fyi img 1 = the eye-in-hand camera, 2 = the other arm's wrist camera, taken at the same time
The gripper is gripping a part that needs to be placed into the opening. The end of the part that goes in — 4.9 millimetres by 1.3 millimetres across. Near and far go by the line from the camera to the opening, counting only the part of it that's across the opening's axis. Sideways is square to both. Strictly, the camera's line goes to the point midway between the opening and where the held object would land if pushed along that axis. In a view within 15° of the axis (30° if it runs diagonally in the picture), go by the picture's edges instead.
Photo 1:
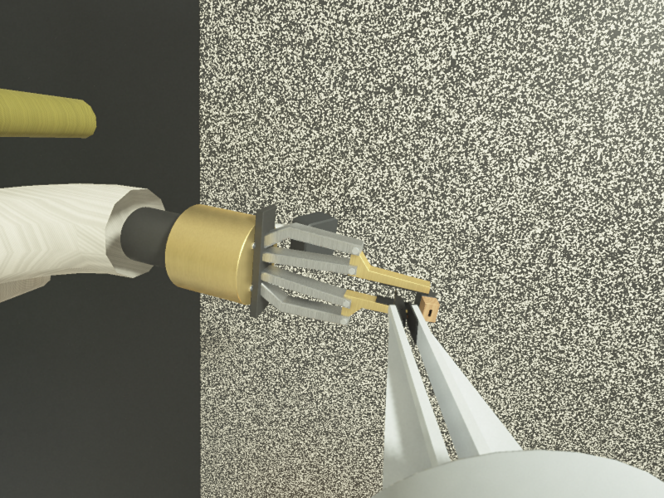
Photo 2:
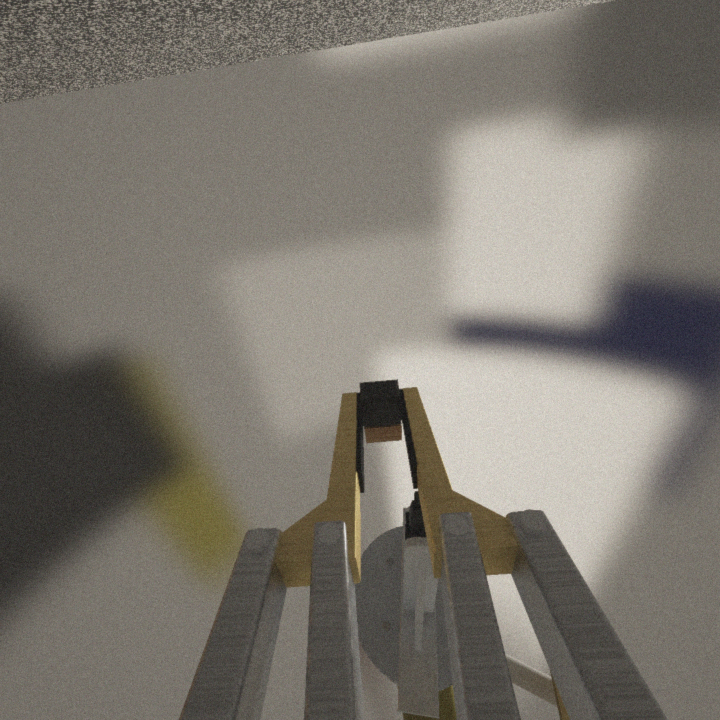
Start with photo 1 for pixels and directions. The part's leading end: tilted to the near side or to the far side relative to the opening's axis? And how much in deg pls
1° to the far side
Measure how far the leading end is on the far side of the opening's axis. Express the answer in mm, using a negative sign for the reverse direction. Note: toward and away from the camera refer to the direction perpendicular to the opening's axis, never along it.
-21.7
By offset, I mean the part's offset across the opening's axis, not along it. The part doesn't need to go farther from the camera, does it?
Yes, it does.
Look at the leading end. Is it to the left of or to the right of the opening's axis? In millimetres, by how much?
15.8 mm left
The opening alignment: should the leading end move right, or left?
Right
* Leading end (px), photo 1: (395, 293)
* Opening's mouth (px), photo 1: (430, 313)
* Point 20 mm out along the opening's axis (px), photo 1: (438, 330)
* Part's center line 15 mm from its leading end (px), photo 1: (398, 304)
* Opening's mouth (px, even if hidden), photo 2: (383, 431)
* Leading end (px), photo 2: (421, 492)
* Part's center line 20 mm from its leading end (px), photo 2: (420, 520)
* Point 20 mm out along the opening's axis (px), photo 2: (385, 459)
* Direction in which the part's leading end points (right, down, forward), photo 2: [-0.10, -0.76, -0.65]
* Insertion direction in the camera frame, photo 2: [-0.10, -0.73, -0.67]
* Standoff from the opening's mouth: 0.2 mm
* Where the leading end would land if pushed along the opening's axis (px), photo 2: (421, 492)
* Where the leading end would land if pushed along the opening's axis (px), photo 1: (395, 293)
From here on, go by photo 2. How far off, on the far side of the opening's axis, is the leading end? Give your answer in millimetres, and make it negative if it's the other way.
-23.7
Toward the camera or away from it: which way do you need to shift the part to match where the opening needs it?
Away
